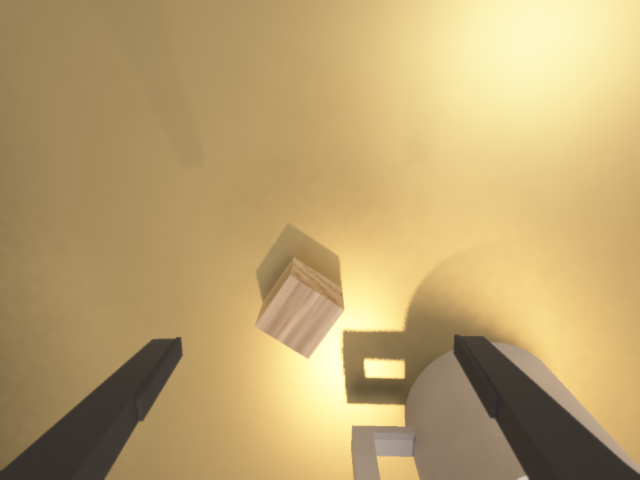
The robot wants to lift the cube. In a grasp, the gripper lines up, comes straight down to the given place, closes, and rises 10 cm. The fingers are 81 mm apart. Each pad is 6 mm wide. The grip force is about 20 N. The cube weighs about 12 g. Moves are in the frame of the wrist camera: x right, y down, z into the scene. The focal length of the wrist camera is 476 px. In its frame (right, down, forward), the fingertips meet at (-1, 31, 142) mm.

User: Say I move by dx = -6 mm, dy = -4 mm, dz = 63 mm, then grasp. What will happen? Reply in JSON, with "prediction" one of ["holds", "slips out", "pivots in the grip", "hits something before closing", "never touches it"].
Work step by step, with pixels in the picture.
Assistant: Open fingertips: (209, 305) and (397, 303)
Their height above the table: 17 mm
Way in: clear.
The fingers overlap it by 10 mm from their tips.
Width at the pads: 35 mm
Once gripped, the pads press on it about 10° from head-on.
Weight: about 12 g
Center of mass: (300, 306), 3 mm horizontally from the middle of where it's gripped
The pads can hold that.
Answer: {"prediction": "holds"}

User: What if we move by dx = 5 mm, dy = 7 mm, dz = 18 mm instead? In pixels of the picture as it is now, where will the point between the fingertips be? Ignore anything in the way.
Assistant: (333, 352)

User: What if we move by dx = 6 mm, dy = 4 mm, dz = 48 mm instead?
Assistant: (334, 328)

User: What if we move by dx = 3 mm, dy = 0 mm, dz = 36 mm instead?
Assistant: (325, 323)

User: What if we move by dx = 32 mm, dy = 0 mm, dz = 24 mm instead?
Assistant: (408, 329)

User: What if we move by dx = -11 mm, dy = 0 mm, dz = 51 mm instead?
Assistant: (290, 317)

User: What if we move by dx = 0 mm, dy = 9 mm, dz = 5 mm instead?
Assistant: (317, 368)

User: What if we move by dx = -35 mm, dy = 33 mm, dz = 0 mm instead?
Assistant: (201, 455)
